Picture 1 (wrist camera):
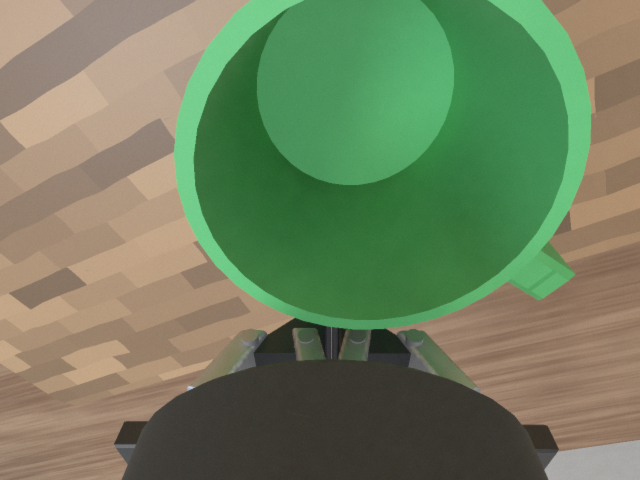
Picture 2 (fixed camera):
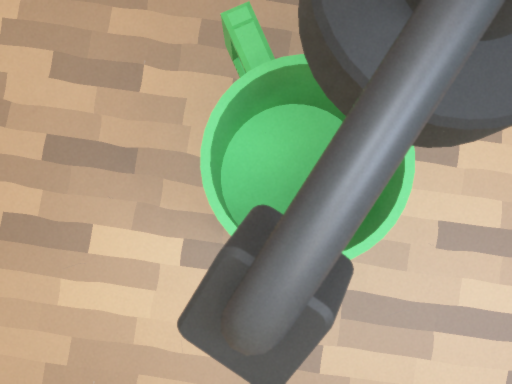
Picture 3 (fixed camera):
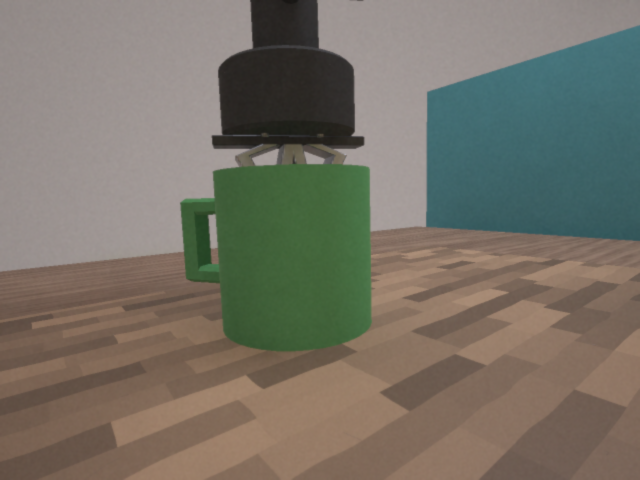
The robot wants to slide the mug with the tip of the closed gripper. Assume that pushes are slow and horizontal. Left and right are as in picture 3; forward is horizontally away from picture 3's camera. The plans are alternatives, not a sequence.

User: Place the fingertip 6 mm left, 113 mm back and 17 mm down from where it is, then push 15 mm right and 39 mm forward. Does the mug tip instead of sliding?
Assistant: No

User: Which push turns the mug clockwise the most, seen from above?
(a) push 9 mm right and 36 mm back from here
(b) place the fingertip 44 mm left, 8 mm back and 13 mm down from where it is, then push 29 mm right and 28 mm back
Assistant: (a)

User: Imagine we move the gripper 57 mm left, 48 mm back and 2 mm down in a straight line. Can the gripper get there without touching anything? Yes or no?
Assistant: No
